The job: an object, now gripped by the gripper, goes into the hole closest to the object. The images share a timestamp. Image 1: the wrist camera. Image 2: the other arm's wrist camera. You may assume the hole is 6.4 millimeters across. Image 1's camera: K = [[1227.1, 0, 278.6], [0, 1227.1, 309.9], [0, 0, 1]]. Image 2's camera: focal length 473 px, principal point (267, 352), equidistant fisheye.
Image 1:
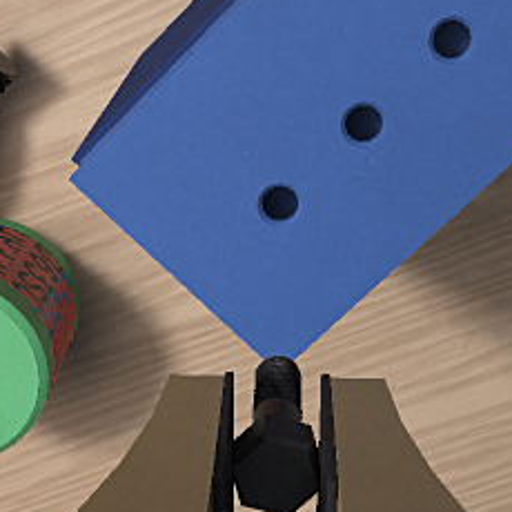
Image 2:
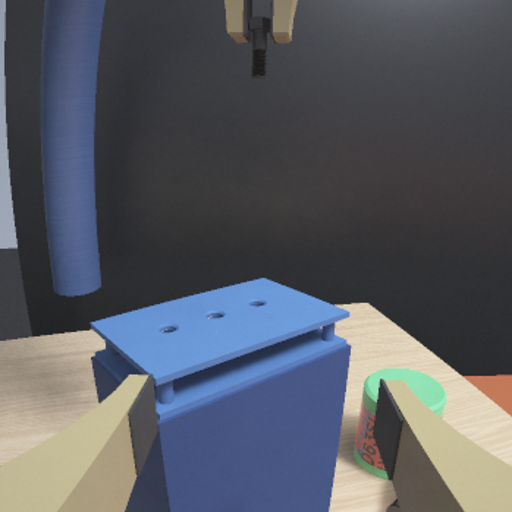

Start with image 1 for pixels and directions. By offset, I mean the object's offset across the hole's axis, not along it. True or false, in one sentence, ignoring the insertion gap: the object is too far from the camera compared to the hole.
False, it is not too far from the camera.
